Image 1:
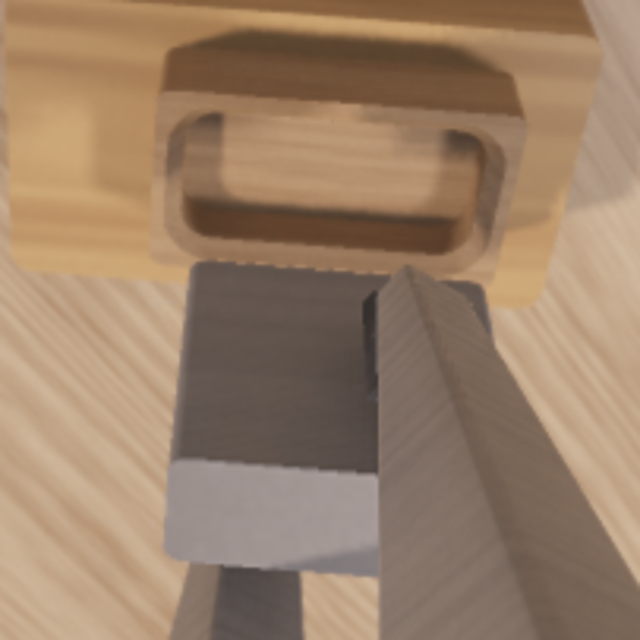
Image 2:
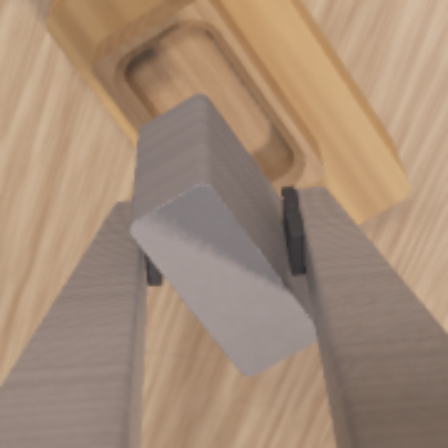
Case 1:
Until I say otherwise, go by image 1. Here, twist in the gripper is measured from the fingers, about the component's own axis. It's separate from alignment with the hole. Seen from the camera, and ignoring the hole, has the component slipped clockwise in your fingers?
No

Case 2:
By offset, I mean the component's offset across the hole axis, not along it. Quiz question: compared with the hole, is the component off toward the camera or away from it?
Away from it

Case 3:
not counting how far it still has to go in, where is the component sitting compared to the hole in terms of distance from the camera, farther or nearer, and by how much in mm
farther, 1 mm
